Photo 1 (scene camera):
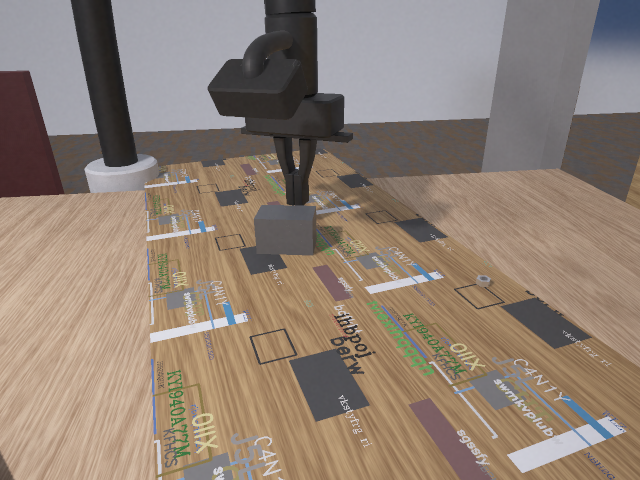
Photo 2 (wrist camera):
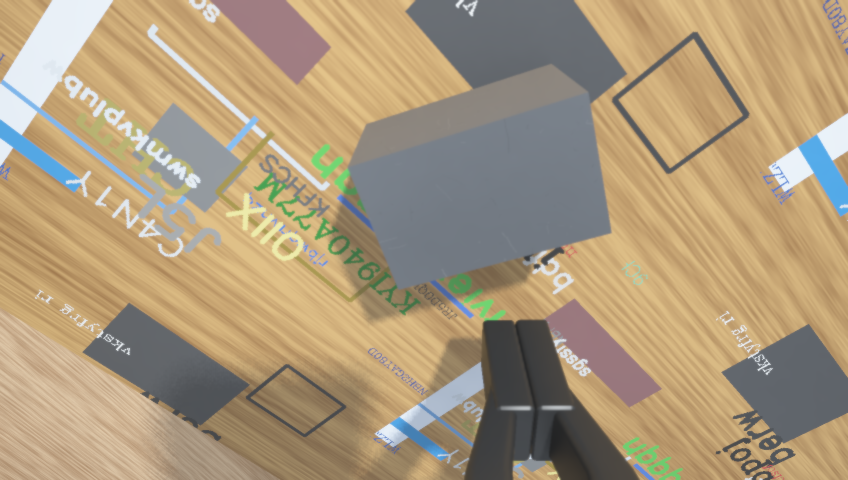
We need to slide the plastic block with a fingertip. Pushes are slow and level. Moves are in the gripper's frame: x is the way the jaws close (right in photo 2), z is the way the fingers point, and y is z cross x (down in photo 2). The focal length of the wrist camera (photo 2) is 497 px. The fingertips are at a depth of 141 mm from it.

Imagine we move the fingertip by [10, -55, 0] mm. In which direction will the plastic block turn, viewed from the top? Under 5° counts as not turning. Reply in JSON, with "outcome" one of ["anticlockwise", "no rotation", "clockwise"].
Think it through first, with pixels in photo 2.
The push goes from [513, 343] to [571, 157].
In photo 2, it goes mostly up.
The center of mass is at [477, 173]. Projected to the push's height, it's at [479, 183].
The push's line passes right of the center of mass.
Pushing up, right of the center of mass, turns it counterclockwise.
Answer: {"outcome": "anticlockwise"}
